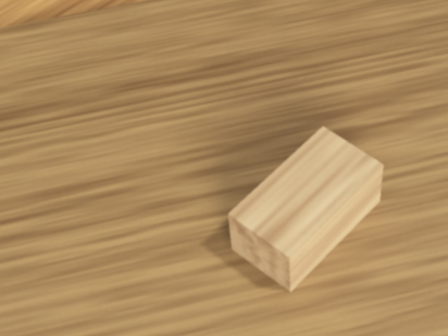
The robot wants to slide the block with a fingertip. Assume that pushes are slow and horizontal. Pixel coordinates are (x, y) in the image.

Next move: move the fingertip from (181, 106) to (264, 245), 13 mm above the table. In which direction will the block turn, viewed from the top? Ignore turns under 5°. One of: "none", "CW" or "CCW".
CCW
